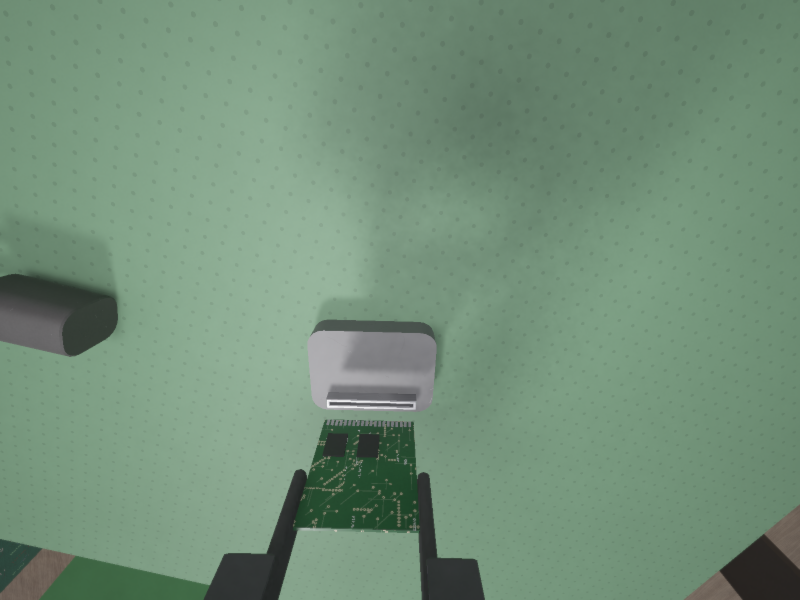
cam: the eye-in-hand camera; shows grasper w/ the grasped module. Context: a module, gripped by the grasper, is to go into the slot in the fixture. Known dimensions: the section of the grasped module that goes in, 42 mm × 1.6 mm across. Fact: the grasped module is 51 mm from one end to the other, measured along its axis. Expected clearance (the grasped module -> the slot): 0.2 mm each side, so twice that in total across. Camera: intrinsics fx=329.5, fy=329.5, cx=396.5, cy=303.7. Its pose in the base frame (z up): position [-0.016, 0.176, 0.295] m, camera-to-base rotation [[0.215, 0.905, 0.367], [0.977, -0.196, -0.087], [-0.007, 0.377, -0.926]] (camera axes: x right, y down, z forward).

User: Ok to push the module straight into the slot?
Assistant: Yes. It's lined up and straight, so guide it straight in.
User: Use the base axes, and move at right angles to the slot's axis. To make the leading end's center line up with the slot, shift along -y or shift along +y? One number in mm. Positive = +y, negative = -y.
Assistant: 0
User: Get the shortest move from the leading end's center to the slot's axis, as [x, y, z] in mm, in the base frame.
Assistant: [0.0, 0.0, 0.0]
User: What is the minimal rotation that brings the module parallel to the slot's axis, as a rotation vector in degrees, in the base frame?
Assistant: [0, 0, 0]
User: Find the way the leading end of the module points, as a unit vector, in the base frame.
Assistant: [0.00, 0.00, -1.00]
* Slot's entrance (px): (371, 404)
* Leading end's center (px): (369, 421)
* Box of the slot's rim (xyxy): [329, 402, 412, 407]
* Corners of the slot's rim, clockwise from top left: (329, 402), (412, 404), (412, 407), (329, 405)
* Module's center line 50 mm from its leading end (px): (356, 527)
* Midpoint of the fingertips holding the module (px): (362, 482)
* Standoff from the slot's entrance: 12 mm
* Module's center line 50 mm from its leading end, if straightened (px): (356, 527)
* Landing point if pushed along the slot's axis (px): (371, 404)
